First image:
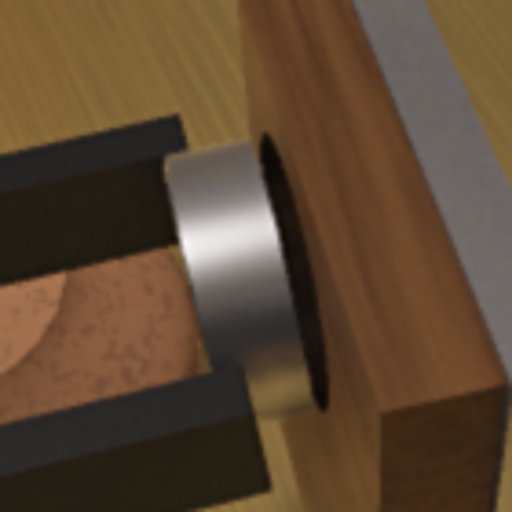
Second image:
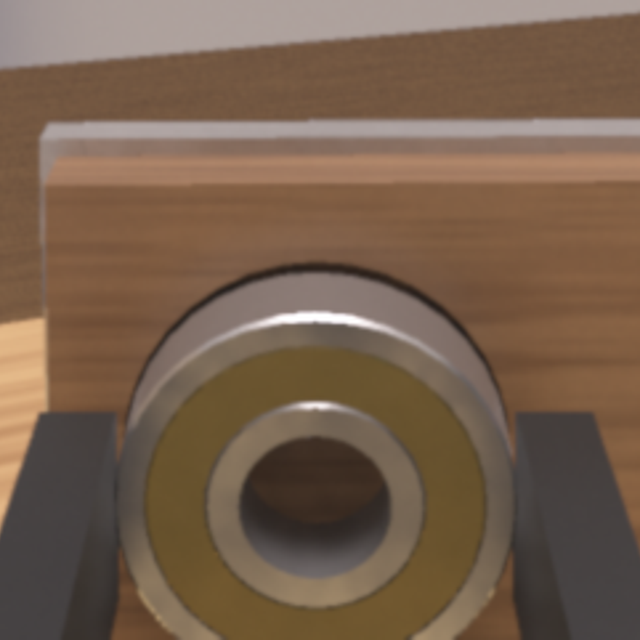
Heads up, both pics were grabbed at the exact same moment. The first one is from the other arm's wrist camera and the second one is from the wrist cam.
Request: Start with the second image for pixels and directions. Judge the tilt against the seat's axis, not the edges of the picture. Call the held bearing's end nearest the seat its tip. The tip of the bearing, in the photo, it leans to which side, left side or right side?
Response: right
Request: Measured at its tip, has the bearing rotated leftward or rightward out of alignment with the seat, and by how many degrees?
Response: Rightward, 2°
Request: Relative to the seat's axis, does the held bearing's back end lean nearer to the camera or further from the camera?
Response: further
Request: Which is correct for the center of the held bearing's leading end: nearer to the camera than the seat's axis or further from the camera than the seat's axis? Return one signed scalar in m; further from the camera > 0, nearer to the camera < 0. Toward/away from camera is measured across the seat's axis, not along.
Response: -0.0001
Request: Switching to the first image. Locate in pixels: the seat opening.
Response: (293, 273)
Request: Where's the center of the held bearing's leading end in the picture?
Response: (281, 275)
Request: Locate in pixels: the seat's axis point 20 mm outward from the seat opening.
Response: (115, 311)
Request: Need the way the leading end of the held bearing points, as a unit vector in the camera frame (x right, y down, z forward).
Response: [0.97, -0.23, 0.08]
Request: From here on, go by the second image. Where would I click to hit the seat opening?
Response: (316, 450)
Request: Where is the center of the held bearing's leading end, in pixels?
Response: (316, 455)
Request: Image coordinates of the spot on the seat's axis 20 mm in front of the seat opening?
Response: (322, 547)
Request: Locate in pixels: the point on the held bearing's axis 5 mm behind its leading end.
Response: (316, 481)
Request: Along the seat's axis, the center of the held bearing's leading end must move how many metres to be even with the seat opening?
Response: 0.0014 m
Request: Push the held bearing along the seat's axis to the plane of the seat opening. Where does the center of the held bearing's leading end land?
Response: (316, 449)
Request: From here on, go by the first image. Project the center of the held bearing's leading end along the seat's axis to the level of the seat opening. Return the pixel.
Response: (293, 272)
